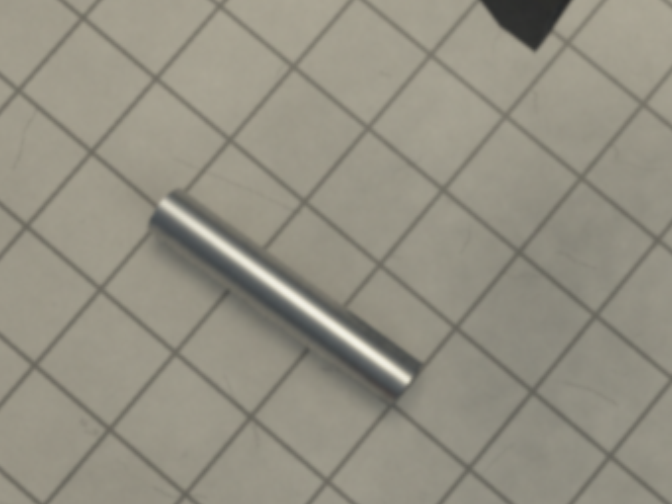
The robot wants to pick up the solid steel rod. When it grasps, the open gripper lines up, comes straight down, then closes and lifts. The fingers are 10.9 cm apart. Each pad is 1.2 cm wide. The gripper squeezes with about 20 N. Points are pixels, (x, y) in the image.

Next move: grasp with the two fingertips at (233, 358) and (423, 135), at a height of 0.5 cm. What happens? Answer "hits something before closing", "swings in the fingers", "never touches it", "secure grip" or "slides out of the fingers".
secure grip
